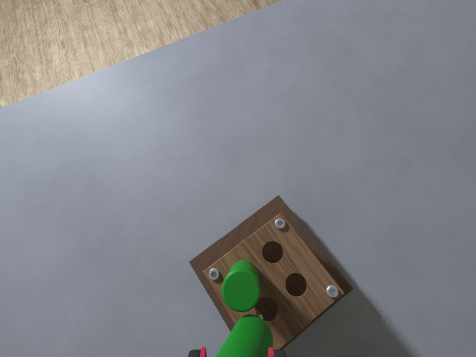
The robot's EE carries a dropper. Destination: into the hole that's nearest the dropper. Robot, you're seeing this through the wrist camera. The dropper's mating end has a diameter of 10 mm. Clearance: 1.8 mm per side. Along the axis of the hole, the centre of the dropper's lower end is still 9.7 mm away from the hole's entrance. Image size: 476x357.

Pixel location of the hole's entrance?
(266, 309)

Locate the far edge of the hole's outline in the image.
(268, 322)

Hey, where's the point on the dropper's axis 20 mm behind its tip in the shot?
(254, 332)

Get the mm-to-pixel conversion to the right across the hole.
1.6

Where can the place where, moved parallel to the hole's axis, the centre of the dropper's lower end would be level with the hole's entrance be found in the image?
(260, 310)

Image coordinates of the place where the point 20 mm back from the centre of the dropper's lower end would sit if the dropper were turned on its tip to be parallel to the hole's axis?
(262, 332)

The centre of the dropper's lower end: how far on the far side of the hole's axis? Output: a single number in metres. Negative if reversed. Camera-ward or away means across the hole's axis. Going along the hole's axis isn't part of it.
0.0001
